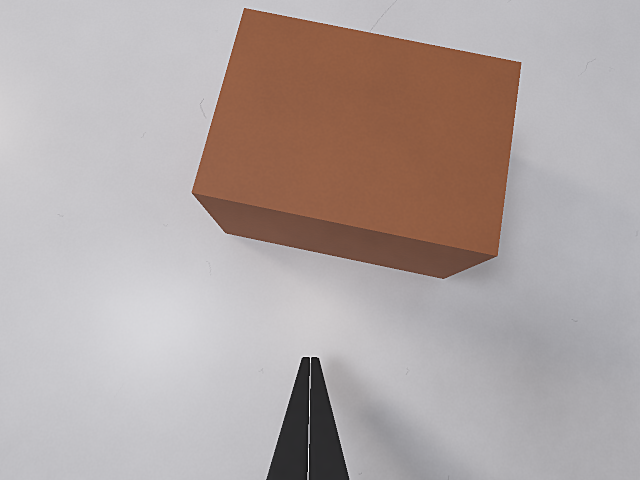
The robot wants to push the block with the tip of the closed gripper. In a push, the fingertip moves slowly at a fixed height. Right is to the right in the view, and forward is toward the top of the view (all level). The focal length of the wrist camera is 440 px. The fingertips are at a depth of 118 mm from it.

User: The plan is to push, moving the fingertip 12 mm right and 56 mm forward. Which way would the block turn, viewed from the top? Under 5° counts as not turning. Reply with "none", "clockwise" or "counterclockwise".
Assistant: none
